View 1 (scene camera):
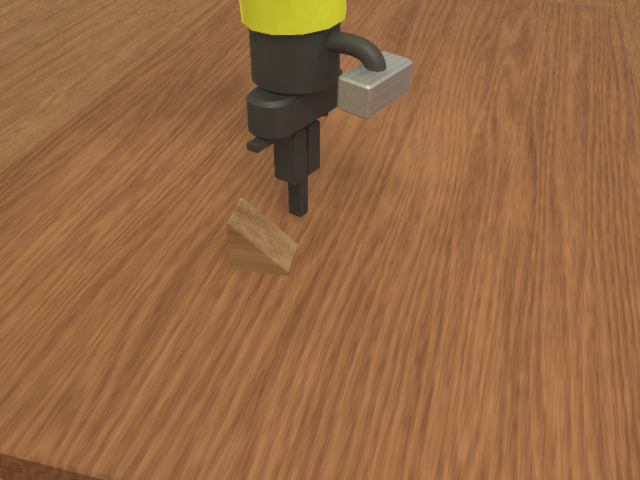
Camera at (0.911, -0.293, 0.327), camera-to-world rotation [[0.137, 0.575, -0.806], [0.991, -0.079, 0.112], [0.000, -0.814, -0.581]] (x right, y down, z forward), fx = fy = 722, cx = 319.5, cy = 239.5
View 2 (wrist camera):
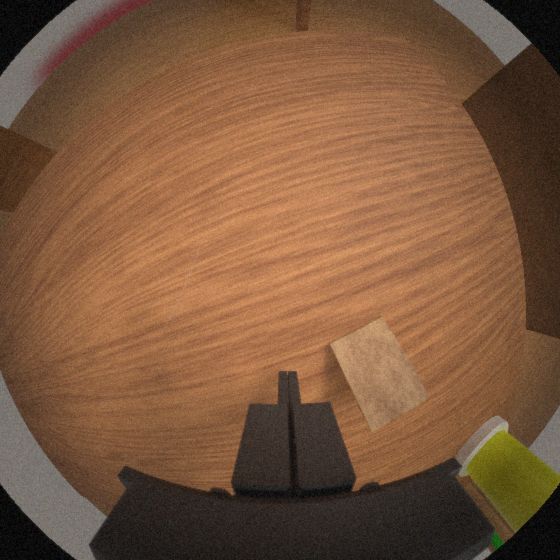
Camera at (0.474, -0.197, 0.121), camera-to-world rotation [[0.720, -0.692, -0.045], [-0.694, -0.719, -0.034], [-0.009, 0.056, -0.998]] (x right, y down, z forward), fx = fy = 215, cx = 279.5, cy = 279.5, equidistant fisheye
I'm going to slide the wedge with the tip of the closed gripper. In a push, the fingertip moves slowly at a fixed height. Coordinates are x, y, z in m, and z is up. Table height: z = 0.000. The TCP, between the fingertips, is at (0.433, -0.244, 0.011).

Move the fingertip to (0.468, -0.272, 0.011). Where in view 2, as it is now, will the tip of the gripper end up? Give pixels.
(362, 368)

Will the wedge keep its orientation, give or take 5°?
No

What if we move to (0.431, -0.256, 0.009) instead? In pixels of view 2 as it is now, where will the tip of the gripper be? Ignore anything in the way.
(298, 391)

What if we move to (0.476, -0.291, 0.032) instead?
(404, 392)

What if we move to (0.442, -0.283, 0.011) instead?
(341, 405)

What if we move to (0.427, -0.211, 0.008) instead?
(239, 344)

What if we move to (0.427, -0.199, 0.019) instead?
(217, 335)

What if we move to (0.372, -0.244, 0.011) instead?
(220, 428)

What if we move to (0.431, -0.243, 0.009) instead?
(283, 378)

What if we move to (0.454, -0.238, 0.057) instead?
(321, 396)
